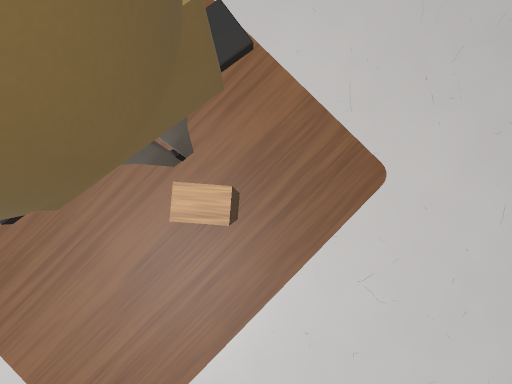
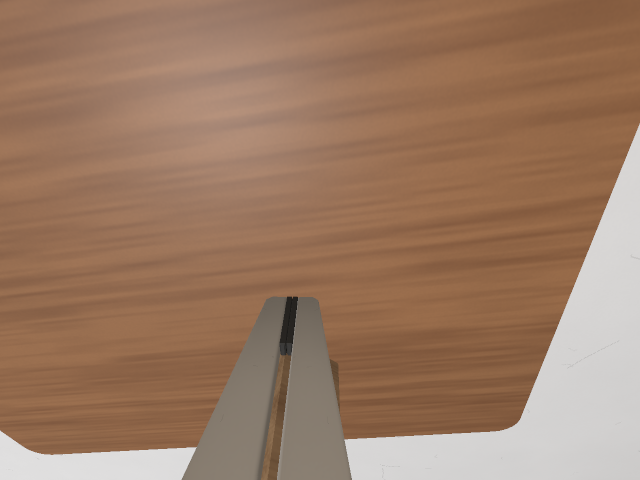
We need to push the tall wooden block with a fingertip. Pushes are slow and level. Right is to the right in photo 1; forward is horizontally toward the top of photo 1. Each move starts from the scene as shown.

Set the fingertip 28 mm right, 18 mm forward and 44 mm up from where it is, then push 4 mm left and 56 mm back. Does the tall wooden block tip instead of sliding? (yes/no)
yes

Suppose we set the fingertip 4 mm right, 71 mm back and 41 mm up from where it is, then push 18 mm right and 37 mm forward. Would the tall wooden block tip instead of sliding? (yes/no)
yes

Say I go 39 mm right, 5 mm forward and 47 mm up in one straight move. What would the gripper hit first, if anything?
Nothing
